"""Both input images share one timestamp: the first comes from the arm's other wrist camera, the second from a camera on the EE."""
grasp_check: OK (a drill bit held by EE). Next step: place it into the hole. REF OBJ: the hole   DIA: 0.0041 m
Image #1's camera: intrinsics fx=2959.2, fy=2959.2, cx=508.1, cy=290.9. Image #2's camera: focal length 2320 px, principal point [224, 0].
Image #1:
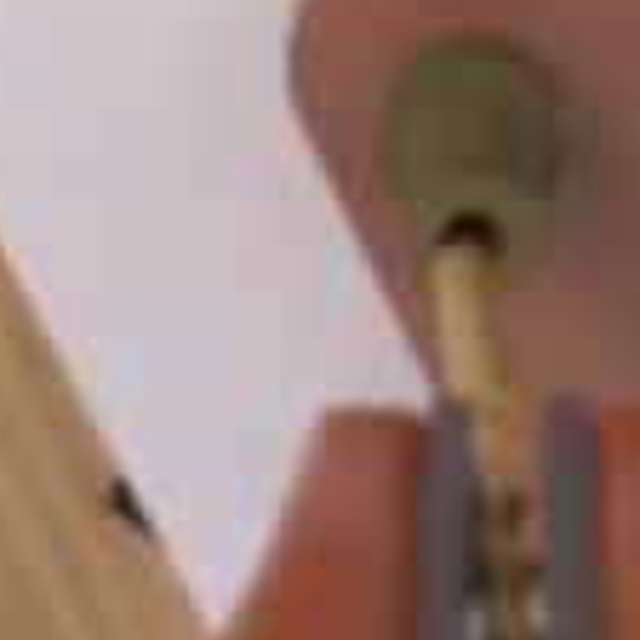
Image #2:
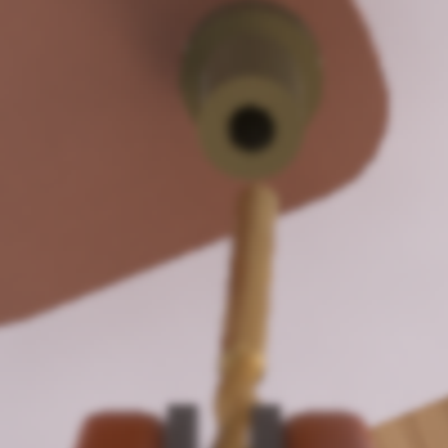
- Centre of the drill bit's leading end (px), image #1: [464, 269]
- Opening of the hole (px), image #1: [472, 242]
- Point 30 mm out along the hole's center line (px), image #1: [474, 462]
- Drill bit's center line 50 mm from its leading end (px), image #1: [509, 591]
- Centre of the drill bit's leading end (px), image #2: [257, 202]
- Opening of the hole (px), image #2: [250, 128]
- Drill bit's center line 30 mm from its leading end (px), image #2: [239, 392]
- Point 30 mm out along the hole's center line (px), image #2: [249, 241]
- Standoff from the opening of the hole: 1.10 cm
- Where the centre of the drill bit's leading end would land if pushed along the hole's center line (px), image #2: [257, 163]
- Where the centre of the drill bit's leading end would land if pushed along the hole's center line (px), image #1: [464, 198]

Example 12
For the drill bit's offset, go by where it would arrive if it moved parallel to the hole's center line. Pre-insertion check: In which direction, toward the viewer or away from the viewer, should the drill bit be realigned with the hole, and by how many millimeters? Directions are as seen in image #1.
Away from the viewer, 2.9 mm

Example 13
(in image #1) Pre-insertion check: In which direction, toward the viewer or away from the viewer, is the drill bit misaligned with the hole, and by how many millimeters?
Toward the viewer, 2.9 mm

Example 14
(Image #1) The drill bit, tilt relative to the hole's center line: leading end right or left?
Left

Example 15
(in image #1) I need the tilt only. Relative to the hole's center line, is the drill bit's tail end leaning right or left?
Right

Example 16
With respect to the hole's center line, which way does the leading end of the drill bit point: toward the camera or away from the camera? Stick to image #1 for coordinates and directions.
Away

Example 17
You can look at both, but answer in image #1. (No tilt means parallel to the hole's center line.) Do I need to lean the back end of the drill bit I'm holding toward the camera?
No.
